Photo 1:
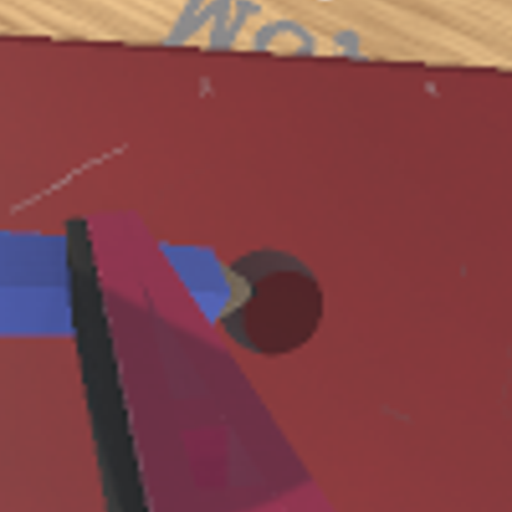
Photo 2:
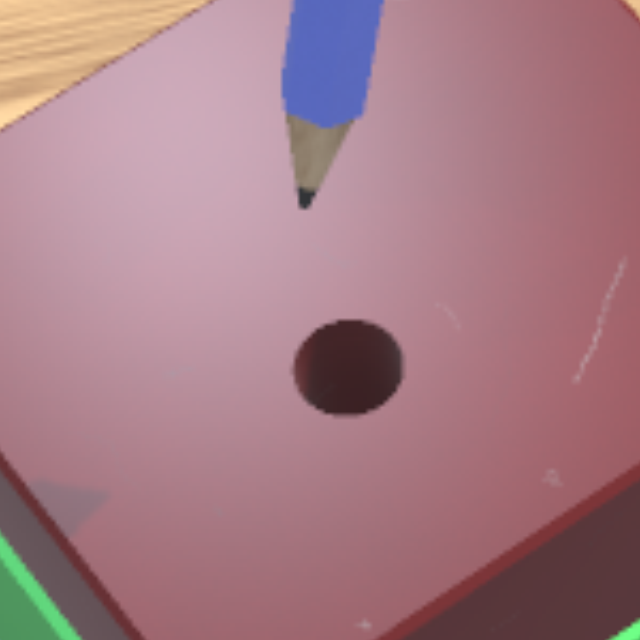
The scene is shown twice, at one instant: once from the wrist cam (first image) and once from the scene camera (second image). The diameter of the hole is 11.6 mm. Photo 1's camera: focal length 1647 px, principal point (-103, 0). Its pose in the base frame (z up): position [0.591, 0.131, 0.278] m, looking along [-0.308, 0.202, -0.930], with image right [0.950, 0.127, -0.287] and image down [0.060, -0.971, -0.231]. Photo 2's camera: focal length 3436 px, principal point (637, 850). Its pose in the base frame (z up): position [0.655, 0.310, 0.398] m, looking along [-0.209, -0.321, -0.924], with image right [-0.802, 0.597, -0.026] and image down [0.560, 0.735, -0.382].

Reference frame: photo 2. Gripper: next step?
Swing the grasped part's rear end 16 degrees left and 13 degrees toward the camera, pivoting on its leading end. Shift the grasped part 1.1 mm right. Then slide it straight in.
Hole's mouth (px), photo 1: (269, 301)
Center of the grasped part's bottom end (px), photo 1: (253, 291)
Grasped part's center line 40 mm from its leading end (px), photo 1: (21, 282)
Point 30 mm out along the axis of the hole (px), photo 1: (244, 282)
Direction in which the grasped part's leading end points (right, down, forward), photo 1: [0.60, 0.15, 0.78]
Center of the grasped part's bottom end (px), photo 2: (304, 206)
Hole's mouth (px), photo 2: (348, 367)
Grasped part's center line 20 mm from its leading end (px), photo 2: (331, 41)
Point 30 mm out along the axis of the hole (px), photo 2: (315, 207)
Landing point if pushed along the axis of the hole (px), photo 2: (337, 367)
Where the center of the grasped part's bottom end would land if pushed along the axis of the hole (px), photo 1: (276, 309)

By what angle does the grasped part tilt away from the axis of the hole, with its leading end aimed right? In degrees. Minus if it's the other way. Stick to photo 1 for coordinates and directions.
20
